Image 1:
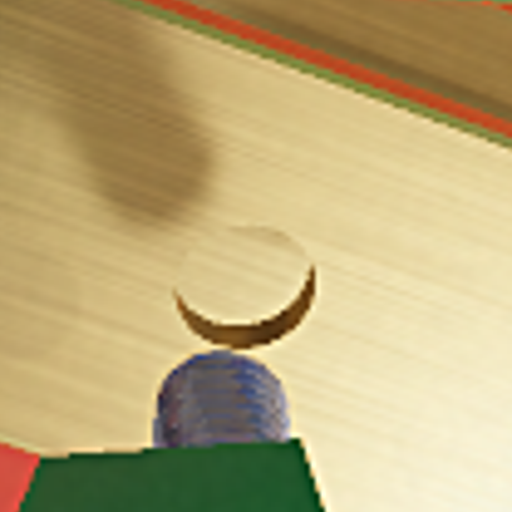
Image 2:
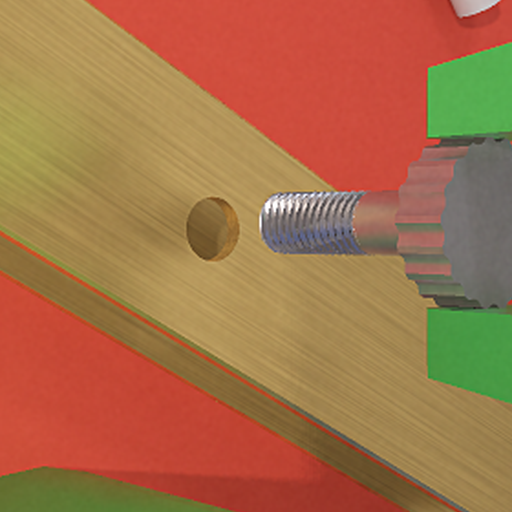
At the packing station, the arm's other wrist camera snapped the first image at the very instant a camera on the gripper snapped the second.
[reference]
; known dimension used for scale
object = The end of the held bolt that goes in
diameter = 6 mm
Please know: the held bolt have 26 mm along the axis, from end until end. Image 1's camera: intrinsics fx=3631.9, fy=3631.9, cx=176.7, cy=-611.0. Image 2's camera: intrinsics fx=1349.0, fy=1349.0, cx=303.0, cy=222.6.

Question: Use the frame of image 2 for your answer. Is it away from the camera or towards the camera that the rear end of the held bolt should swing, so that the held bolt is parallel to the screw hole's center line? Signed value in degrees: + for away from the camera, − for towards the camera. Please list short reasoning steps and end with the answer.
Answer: If it were straight, the held bolt would be seen about 38° from end-on
It's seen about 44° from end-on
Its rear end leans 44 - 38 = 6° away from the camera, so its leading end points towards the camera
Final answer: -6

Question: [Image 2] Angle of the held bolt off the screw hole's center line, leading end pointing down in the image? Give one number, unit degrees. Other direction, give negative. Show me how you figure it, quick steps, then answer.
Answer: Leading end at [279, 223]
20 mm back along its center line: [439, 223]
If it were straight, that would be at [423, 220]
The difference has a component of 2.4 px down in the image
At about 11.69 px/mm, that's 2.4 / 11.69 = 0.2 mm
Its rear end leans asin(0.2 / 20) = 1° that way, so its leading end points up in the image
Final answer: -1

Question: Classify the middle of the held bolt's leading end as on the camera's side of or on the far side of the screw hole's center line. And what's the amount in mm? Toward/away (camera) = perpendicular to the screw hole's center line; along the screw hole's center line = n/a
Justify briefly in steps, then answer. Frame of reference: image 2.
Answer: Image 2: leading end at [279, 223], screw hole at [213, 229]
Image 1: leading end at [221, 405], screw hole at [245, 287]
Let g be the gap along the axis, d the offset away from image 2's camera, and s the offset downward in image 2
s ≈ -0.5 mm
In image 2 it looks 6.4 mm out along the axis: 0.57 g + 0.82 d = 6.4
In image 1 it looks -2.1 mm across the axis (right is positive): -1.0 d + 0.09 s = -2.1
Solving: g = 8.3 mm, d = 2.1 mm
Final answer: 2.1 mm to the far side
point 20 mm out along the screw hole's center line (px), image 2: [342, 227]
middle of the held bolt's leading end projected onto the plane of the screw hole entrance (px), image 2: [229, 223]
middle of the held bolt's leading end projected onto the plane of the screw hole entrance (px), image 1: [203, 303]
